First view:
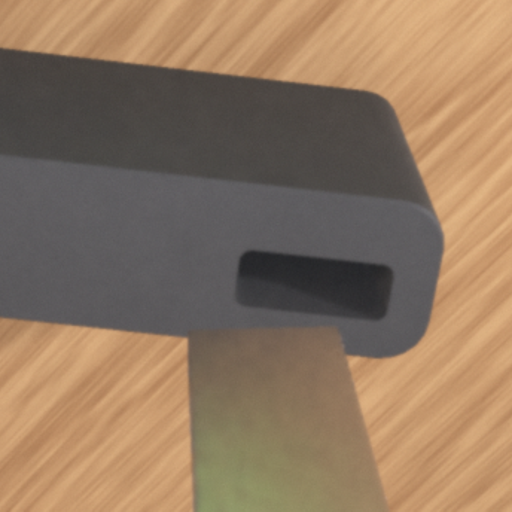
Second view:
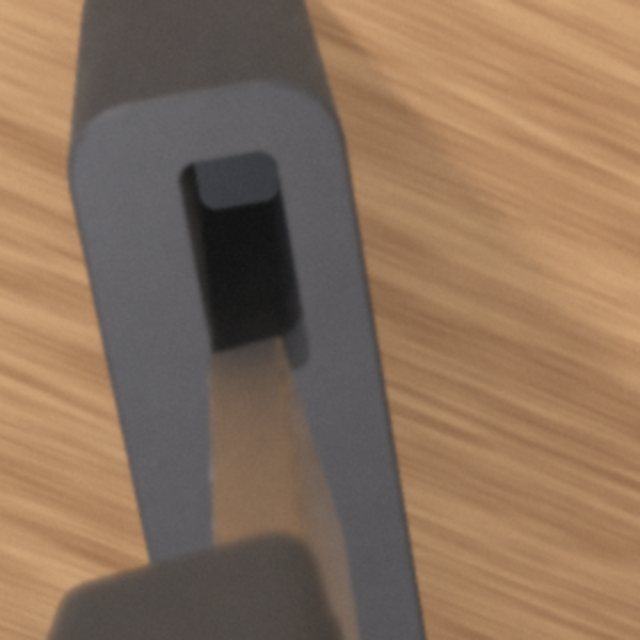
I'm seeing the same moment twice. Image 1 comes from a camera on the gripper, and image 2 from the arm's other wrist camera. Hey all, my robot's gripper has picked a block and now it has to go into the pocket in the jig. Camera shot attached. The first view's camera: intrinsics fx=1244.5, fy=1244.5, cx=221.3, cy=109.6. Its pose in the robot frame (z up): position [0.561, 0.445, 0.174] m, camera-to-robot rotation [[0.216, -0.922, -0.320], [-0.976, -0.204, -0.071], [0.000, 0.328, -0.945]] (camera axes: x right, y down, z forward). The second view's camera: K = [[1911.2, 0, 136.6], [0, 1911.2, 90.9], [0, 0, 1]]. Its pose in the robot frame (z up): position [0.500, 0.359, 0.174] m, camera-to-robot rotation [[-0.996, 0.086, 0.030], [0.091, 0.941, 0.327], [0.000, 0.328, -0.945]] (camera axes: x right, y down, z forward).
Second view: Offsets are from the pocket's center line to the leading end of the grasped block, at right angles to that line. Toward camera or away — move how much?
7 mm toward the camera.
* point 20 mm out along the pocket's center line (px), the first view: (327, 374)
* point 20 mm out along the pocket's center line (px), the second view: (261, 393)
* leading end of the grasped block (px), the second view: (276, 445)
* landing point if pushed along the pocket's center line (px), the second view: (262, 344)
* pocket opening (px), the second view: (245, 268)
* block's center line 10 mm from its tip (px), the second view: (283, 518)
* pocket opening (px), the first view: (313, 285)
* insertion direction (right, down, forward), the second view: [0.00, -0.33, 0.94]
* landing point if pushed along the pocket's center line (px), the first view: (258, 281)
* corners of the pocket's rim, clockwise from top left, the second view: (175, 165), (274, 147), (313, 367), (217, 383)
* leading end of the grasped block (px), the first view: (262, 348)
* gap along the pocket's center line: 16 mm
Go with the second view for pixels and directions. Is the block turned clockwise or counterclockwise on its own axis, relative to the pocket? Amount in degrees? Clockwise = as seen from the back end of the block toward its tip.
7° counterclockwise
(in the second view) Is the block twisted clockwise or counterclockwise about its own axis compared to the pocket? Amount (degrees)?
7° counterclockwise
